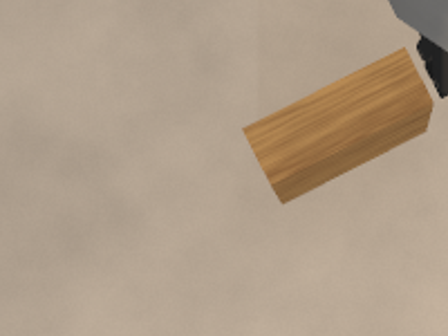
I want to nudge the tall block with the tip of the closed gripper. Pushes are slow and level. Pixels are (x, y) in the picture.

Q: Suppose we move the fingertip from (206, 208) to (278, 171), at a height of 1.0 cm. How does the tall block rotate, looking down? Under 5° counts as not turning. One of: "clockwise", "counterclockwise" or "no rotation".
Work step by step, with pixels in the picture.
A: In the picture, it goes mostly right.
The center of mass is at (340, 130). Projected to the push's height, it's at (341, 139).
The push's line passes through the center of mass.
Pushing right, through the center of mass, slides it with almost no turn.
Answer: no rotation
